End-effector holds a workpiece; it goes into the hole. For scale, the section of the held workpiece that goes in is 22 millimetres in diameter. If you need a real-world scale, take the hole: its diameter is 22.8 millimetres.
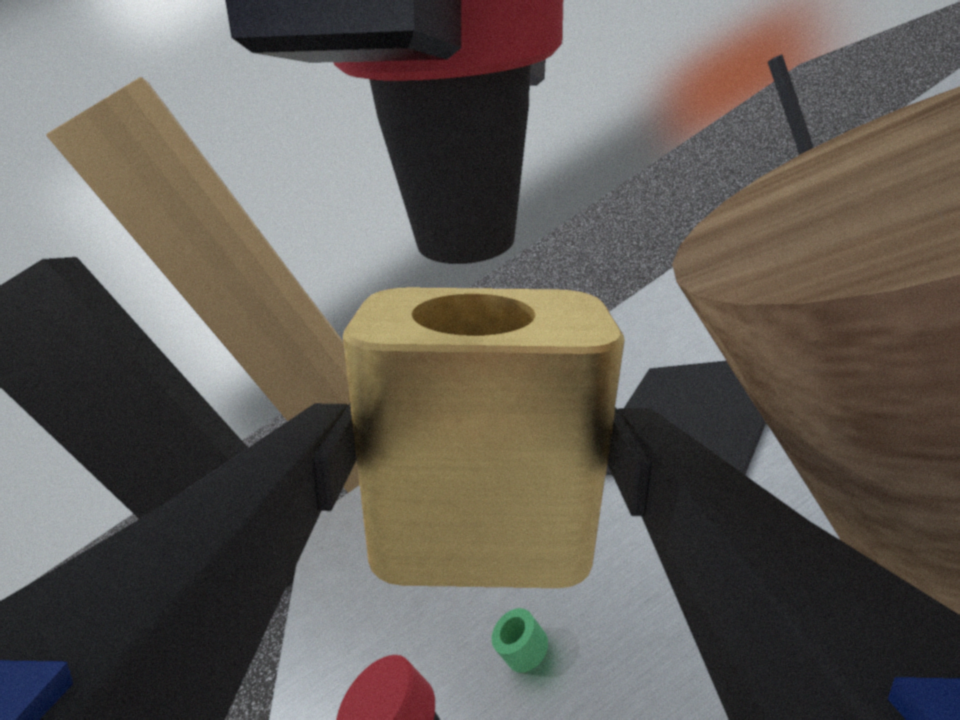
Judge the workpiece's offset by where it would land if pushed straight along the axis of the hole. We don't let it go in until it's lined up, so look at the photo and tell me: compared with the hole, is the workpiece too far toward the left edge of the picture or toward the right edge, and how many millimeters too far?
Toward the left edge, 1.4 mm
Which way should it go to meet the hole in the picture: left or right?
Right
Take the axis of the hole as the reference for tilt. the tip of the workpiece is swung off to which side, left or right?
right
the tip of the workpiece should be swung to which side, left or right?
left
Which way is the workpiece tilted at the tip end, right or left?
Right
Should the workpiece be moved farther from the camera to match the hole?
Yes
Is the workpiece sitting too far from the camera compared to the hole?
No
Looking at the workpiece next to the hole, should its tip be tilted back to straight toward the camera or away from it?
Its tip should be tilted back toward the camera.
